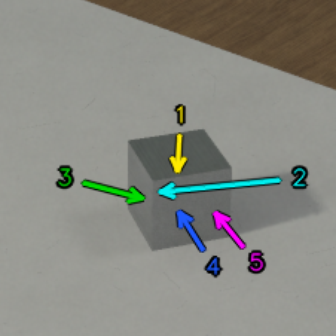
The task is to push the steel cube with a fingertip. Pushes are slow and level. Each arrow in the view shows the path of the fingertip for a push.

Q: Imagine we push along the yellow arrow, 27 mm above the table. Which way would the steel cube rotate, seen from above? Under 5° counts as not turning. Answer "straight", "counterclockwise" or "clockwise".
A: straight
